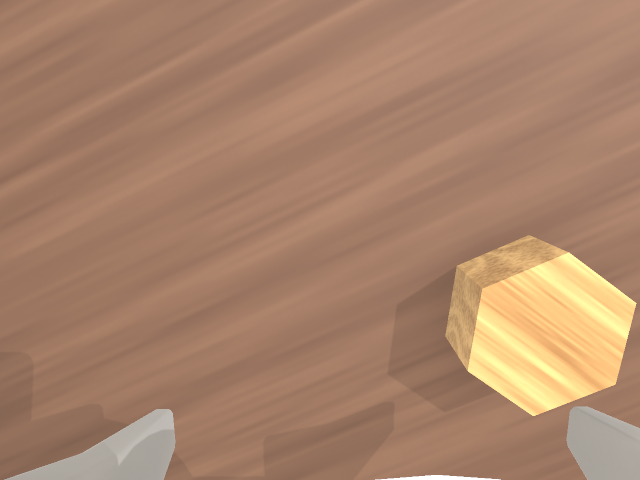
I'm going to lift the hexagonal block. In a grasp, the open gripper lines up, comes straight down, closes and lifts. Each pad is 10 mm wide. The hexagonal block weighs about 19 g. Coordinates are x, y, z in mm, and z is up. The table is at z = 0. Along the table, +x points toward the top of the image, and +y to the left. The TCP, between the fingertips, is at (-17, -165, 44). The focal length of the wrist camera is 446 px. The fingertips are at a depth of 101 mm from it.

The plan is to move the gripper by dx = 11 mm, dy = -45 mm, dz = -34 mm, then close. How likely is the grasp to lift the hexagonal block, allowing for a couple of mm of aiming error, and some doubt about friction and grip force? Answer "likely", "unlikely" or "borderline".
likely

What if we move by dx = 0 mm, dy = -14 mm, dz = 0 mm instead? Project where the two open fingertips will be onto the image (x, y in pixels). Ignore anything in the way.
(233, 428) and (628, 425)

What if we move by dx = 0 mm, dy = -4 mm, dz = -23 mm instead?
(214, 376) and (536, 374)

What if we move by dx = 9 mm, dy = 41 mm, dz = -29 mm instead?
(63, 335) and (372, 333)

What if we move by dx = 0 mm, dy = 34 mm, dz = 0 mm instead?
(23, 427) and (415, 424)
